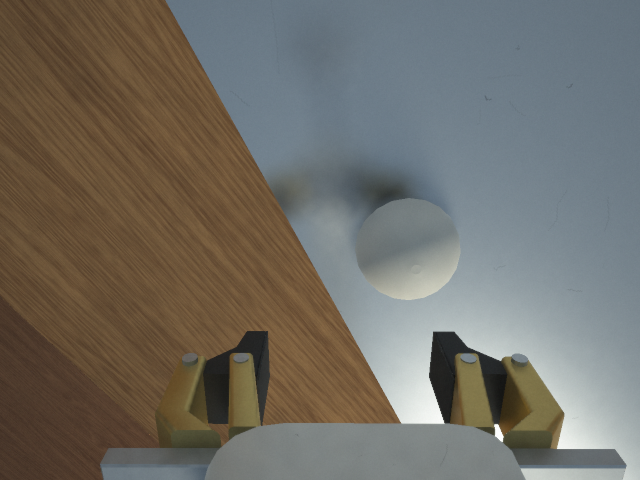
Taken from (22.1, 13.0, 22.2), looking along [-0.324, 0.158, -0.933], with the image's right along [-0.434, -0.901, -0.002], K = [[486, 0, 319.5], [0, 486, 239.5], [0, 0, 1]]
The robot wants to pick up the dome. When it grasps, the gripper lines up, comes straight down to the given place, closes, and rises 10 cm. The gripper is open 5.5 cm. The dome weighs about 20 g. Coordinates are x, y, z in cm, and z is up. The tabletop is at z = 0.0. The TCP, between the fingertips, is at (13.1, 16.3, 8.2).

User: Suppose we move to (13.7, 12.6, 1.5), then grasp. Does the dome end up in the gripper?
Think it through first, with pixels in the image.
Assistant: Open fingertips: (350, 226) and (472, 226)
Their height above the table: 1.5 cm
Way in: clear.
The fingers overlap it by 0.9 cm from their tips.
They meet a corner or a slope.
That's too steep for friction to hold.
Answer: No

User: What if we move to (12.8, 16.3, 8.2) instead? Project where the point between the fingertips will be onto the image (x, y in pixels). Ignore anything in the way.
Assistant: (352, 359)

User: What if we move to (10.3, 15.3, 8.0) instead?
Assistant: (406, 400)

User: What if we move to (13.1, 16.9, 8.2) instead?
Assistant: (334, 360)

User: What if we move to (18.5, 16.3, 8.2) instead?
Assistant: (275, 216)

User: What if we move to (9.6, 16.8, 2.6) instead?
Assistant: (363, 345)

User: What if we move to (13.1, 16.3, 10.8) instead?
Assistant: (354, 406)

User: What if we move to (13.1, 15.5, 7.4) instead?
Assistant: (368, 333)
